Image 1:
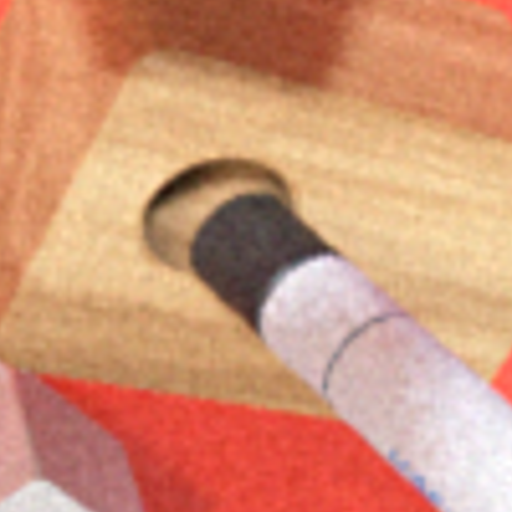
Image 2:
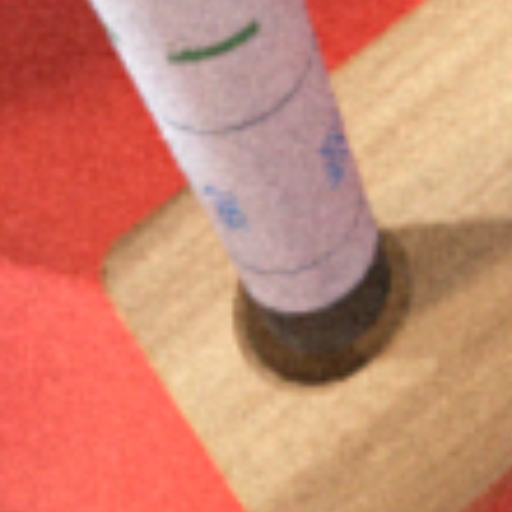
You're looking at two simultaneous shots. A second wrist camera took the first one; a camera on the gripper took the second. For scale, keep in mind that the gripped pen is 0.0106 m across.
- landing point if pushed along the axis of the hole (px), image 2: (333, 292)
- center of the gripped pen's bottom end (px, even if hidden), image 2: (328, 292)
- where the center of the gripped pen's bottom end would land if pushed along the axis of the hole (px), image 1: (230, 225)
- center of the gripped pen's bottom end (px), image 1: (234, 234)
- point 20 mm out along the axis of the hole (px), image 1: (276, 356)
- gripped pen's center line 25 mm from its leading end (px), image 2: (287, 194)
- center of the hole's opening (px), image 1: (221, 222)
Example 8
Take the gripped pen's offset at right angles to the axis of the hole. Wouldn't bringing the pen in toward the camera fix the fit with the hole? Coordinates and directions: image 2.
No
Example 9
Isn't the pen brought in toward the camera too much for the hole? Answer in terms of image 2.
Yes
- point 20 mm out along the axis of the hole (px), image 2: (248, 303)
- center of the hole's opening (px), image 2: (323, 299)
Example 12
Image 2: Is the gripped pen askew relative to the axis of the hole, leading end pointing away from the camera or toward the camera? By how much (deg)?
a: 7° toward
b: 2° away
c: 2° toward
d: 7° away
d
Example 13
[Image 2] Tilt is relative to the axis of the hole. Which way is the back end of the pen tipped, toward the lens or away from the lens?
Toward the lens
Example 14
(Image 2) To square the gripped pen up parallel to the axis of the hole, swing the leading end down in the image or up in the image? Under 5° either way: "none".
up
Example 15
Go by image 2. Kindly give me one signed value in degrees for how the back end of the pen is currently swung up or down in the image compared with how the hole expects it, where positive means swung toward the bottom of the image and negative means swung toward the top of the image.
-16°
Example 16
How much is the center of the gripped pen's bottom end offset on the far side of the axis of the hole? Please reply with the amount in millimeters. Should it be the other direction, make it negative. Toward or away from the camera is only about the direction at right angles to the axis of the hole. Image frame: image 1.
0.7
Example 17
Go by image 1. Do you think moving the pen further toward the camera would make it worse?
No
